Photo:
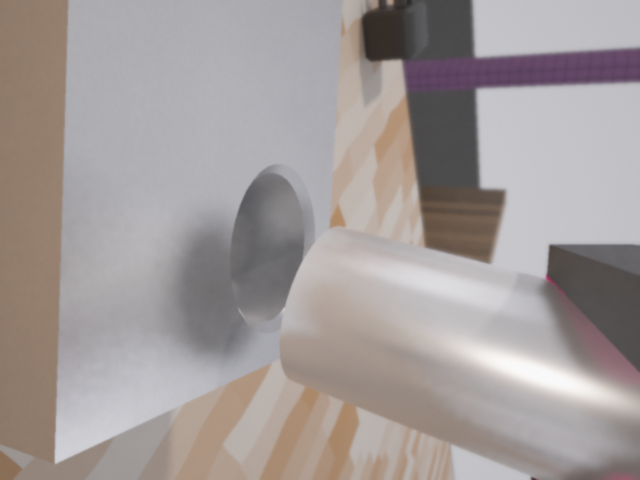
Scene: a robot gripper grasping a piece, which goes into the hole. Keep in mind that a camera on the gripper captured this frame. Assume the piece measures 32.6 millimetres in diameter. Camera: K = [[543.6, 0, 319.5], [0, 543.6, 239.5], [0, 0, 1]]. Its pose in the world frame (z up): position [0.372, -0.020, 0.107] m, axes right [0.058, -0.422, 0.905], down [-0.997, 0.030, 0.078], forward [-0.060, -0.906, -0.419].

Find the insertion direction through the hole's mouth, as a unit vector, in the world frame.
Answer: [0.00, 0.00, -1.00]

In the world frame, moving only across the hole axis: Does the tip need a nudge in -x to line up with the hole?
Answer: No

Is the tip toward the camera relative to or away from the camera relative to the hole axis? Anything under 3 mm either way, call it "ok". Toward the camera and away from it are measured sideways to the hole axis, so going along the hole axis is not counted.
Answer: ok

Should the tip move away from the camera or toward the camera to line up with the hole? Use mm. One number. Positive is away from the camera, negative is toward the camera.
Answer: 2.1

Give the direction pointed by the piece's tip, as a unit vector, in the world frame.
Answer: [0.16, -0.01, -0.99]

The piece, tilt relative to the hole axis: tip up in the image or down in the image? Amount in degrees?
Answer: Up, 9 degrees

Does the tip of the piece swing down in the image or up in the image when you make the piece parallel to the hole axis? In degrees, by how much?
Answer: Down, 9 degrees

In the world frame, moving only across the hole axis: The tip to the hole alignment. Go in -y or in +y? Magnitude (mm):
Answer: -y, 3.6 mm
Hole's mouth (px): (278,248)
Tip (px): (321,304)
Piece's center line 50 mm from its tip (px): (587,390)
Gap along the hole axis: 12.8 mm
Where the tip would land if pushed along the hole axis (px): (267,296)
